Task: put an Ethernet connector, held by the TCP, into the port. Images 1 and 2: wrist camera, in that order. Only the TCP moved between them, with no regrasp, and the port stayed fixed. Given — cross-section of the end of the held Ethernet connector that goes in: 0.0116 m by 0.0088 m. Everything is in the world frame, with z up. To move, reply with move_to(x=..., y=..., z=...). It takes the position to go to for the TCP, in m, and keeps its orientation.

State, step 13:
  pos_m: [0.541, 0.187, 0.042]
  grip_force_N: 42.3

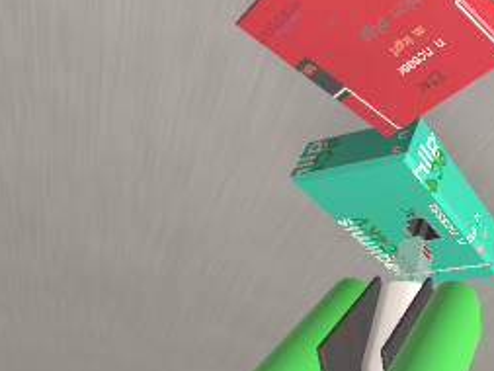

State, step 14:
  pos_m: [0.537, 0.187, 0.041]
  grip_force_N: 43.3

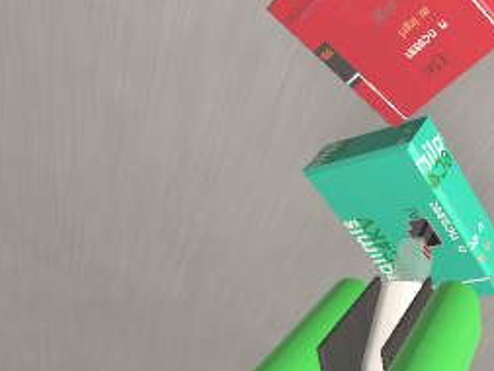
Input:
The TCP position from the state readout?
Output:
[0.537, 0.187, 0.041]

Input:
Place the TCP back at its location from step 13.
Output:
move_to(x=0.541, y=0.187, z=0.042)

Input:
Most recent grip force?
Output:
43.3 N
